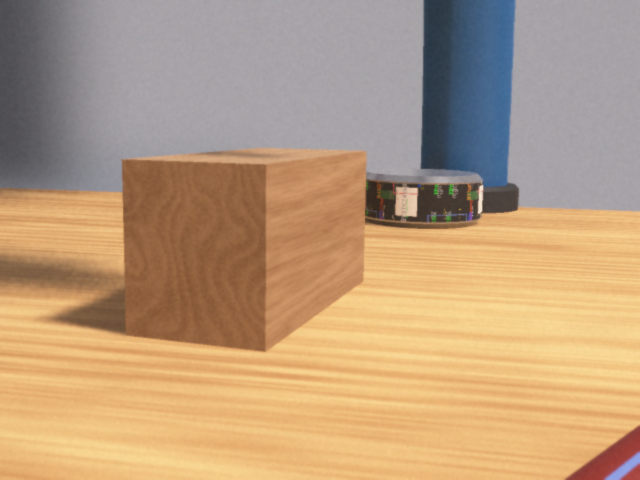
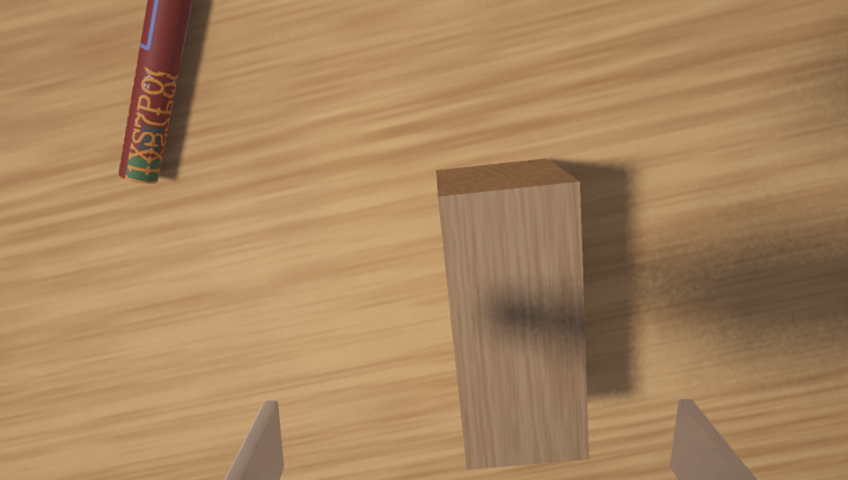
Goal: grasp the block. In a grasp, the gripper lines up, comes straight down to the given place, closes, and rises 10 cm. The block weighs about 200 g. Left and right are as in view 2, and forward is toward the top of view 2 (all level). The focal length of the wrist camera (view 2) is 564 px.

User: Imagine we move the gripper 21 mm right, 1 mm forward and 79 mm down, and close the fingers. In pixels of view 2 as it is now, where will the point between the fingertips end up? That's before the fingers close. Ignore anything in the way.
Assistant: (518, 298)

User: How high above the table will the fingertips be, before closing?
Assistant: 64 mm

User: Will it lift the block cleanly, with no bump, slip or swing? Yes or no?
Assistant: No

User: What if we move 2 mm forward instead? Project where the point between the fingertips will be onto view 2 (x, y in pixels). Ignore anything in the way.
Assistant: (476, 426)

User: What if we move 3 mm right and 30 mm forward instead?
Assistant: (493, 310)

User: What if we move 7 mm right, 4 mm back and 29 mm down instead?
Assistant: (494, 381)
